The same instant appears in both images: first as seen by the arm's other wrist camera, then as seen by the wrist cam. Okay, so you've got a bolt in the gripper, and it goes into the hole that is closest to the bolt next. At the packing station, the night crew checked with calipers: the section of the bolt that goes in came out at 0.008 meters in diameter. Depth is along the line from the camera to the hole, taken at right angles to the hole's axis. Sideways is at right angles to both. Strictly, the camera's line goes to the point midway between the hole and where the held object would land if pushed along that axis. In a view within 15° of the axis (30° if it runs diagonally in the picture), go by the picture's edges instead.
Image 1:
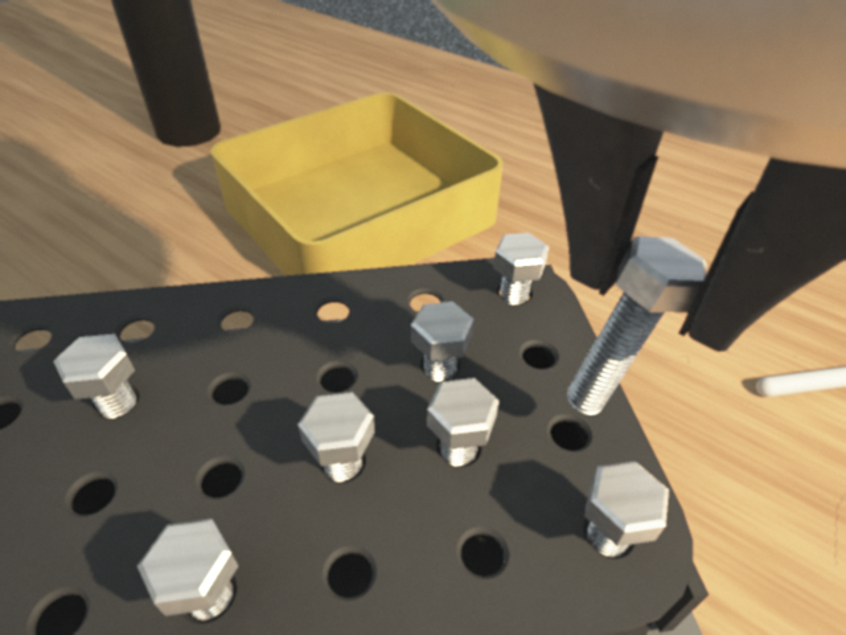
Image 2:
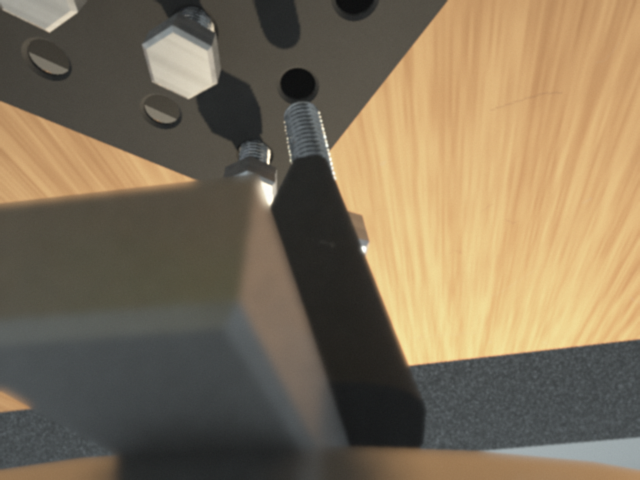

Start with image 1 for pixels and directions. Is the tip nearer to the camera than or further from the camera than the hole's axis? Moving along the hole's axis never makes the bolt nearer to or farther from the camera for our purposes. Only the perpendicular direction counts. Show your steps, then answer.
Image 1: tip at (584, 399), hole at (569, 432)
Image 2: tip at (301, 115), hole at (297, 86)
Let g be the gap along the axis, d the offset away from image 1's camera, and s the offset to the right in image 1
s ≈ 0.6 mm
In image 1 it looks 7.4 mm out along the axis: 0.59 g + 0.81 d = 7.4
In image 2 it looks 5.9 mm out along the axis: 0.49 g - 0.39 d + 0.78 s = 5.9
Solving: g = 11.6 mm, d = 0.7 mm
So: Further
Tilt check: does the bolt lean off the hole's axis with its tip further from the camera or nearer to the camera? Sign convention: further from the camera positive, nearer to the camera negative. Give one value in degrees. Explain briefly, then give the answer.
Tip at (584, 399)
30 mm back along its center line: (648, 294)
If it were straight, that would be at (621, 294)
The difference has a component of 9.4 px further from the camera
At about 3.73 px/mm, that's 9.4 / 3.73 = 2.5 mm
Its tail end leans asin(2.5 / 30) = 5° that way, so its tip points nearer to the camera
So: -5
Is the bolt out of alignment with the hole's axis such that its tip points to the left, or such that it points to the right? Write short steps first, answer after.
Tip at (584, 399)
30 mm back along its center line: (648, 294)
If it were straight, that would be at (621, 294)
The difference has a component of 25.7 px to the right
At about 6.13 px/mm, that's 25.7 / 6.13 = 4.2 mm
Its tail end leans asin(4.2 / 30) = 8° that way, so its tip points to the left
So: Left
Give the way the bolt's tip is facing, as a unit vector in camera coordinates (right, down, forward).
[-0.18, 0.70, 0.69]
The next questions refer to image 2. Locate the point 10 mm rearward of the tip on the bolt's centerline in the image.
(307, 146)
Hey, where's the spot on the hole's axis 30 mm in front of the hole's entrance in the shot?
(296, 169)
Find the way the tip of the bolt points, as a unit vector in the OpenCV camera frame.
[-0.16, -0.80, 0.57]
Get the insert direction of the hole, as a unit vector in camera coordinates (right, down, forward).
[-0.03, -0.75, 0.66]
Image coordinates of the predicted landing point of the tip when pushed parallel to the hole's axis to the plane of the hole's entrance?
(301, 87)
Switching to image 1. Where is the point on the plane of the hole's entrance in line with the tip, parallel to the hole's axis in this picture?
(573, 431)
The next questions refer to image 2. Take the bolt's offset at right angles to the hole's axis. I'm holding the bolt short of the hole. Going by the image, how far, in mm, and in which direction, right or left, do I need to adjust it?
0.8 mm, left
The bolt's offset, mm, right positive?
0.8 mm
